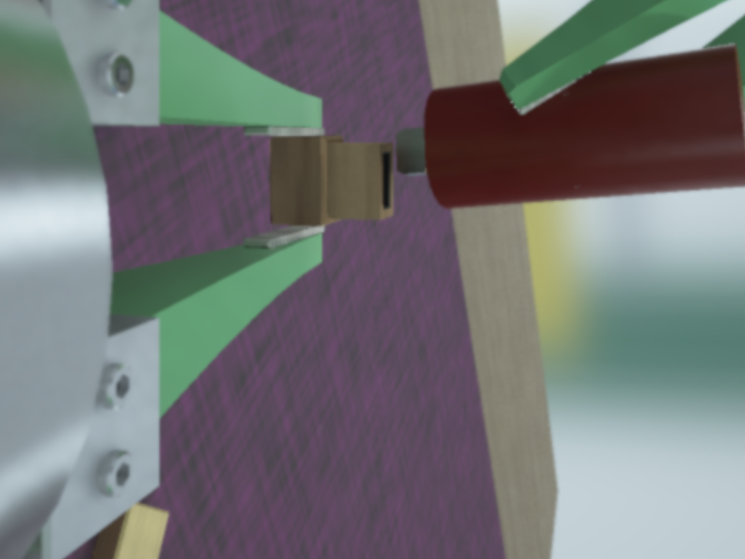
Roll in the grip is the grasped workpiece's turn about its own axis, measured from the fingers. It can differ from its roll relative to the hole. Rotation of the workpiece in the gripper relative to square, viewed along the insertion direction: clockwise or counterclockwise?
Counterclockwise

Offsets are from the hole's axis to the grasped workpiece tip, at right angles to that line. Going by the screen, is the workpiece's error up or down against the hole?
The error is up on the screen.

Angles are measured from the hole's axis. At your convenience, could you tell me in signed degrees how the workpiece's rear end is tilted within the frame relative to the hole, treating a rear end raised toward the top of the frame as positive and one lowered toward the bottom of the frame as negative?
+6°

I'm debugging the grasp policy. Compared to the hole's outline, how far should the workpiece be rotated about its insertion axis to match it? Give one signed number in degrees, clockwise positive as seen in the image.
-12°

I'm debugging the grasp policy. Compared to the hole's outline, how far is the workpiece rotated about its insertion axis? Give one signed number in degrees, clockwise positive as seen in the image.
12°

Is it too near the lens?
No

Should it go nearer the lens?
Yes

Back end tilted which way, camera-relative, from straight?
Toward the camera.

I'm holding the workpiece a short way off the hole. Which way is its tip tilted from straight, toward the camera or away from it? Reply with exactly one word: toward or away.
away
